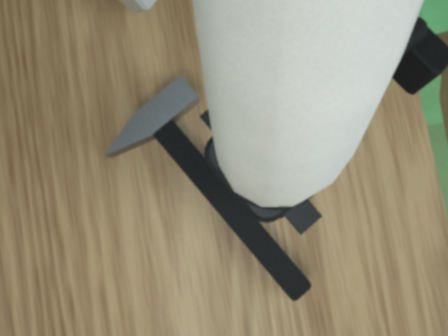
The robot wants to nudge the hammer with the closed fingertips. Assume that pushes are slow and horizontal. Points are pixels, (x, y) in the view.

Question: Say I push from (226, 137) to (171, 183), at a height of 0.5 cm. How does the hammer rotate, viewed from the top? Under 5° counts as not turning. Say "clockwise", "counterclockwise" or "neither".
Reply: clockwise
